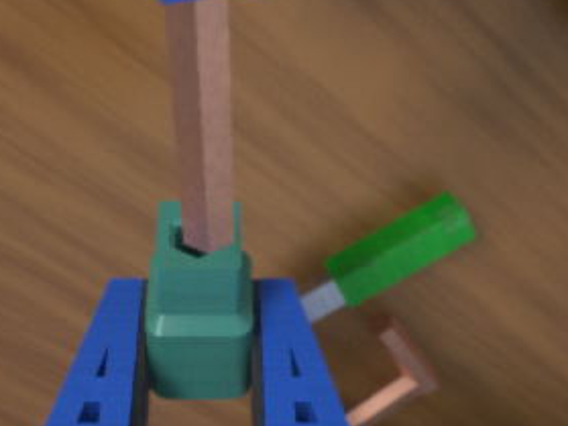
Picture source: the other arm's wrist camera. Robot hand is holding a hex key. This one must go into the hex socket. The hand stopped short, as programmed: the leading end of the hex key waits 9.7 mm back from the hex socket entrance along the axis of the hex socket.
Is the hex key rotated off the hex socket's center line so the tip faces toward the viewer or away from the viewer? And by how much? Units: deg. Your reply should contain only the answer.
2 degrees away
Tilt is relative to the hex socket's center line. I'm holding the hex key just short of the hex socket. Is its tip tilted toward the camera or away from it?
Away from the camera.
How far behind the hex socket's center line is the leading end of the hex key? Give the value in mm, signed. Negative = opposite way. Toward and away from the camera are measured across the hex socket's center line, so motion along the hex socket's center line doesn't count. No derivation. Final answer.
-9.2
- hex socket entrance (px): (198, 233)
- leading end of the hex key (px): (209, 233)
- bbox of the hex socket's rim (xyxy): [174, 215, 221, 252]
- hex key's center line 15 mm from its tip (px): (202, 121)
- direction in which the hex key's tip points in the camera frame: [0.03, 0.75, 0.66]
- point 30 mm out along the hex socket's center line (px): (193, 9)
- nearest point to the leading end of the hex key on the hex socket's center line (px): (197, 170)
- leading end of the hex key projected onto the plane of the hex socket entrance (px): (209, 297)
